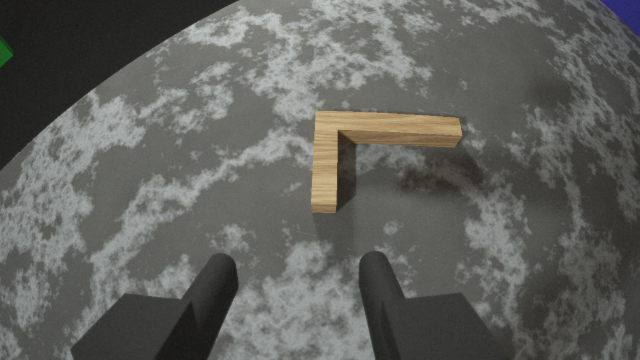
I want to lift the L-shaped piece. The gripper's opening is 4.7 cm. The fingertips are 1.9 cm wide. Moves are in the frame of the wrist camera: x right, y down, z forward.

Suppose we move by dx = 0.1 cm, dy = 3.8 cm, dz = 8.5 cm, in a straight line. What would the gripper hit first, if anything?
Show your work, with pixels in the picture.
Path of the gripper's tip: [297, 274] to [308, 292]
Height above the table: 12.7 cm to 3.4 cm
Nothing is in the way.
Answer: Nothing

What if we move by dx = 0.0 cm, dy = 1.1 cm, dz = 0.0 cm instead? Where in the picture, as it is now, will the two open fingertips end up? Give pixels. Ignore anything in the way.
[239, 298] and [357, 297]

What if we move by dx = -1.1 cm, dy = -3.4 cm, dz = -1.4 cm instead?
[195, 187] and [330, 184]

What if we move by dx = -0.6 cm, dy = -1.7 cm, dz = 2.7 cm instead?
[237, 223] and [338, 221]

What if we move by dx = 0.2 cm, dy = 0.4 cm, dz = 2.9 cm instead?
[257, 265] and [355, 263]
